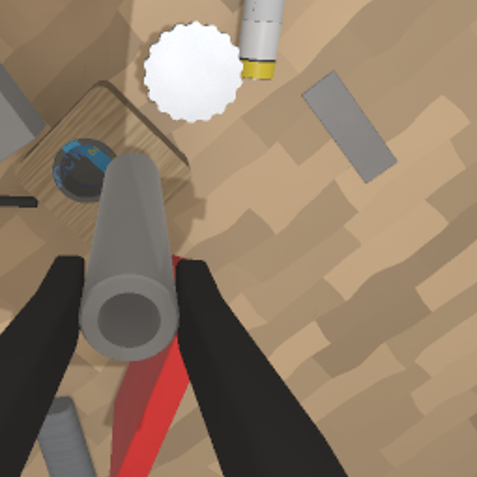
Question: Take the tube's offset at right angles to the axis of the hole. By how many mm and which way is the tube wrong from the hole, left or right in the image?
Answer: 24.8 mm right

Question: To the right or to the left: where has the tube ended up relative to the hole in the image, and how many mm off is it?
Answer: To the right, 24.8 mm

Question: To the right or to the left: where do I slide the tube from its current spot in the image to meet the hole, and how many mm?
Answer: To the left, 24.8 mm

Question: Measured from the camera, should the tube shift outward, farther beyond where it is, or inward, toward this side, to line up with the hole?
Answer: Outward

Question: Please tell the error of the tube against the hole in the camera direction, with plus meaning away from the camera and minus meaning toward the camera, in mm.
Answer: -7.5 mm
